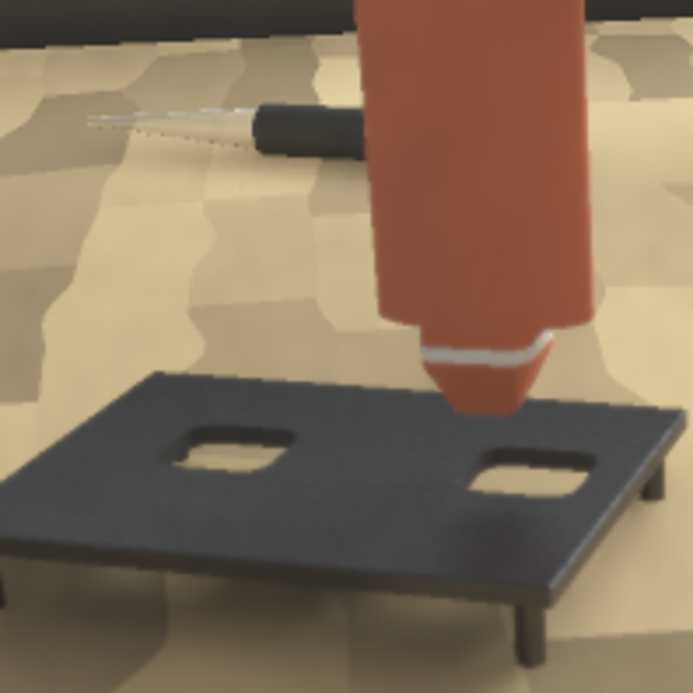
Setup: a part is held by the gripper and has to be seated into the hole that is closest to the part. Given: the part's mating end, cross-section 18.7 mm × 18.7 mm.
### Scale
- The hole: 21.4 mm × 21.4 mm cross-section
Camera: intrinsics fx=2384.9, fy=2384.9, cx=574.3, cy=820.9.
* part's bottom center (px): (490, 405)
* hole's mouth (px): (527, 470)
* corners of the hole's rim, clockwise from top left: (488, 445), (605, 454), (569, 498), (447, 488)
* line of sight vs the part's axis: 72°
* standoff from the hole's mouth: 12 mm
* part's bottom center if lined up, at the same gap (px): (525, 405)
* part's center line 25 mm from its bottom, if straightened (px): (483, 258)
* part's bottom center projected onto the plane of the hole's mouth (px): (493, 470)
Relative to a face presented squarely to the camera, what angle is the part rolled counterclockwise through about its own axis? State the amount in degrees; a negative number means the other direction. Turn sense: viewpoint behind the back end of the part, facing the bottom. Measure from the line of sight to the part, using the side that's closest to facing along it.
-18
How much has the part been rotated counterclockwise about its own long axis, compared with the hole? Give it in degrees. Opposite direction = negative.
1
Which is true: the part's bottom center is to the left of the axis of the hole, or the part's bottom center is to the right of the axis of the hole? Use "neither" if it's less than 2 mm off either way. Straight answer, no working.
left
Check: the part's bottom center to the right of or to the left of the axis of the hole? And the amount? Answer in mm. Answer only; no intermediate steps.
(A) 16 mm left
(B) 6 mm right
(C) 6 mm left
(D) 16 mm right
C
